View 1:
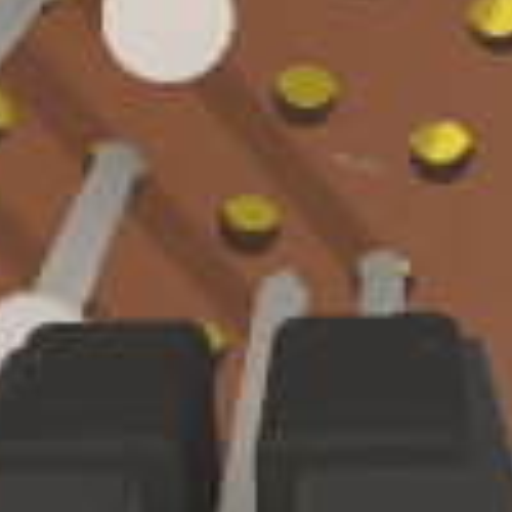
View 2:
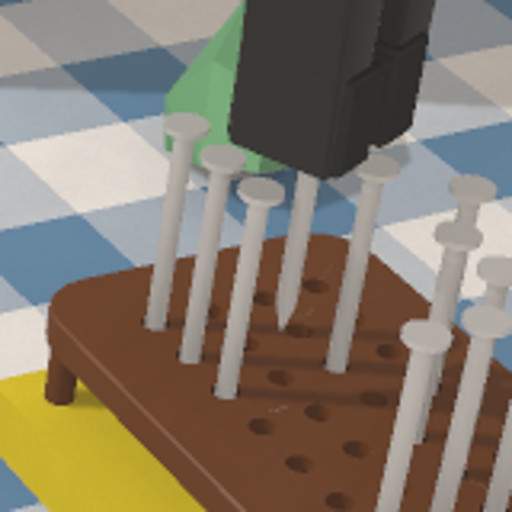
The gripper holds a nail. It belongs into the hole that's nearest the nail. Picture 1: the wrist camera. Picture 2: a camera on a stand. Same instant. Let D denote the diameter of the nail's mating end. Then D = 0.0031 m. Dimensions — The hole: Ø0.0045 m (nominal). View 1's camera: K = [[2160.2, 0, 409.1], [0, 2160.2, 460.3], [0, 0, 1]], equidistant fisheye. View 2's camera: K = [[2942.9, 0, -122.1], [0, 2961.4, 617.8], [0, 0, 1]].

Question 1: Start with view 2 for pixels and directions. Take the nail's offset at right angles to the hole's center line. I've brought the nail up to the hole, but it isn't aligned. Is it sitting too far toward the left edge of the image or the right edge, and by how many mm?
The left edge, 1 mm

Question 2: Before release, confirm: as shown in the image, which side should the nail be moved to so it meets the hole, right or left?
Right

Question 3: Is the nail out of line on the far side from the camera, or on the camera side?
On the camera side, 3 mm.

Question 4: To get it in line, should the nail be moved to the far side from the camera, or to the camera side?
To the far side from the camera, 3 mm.
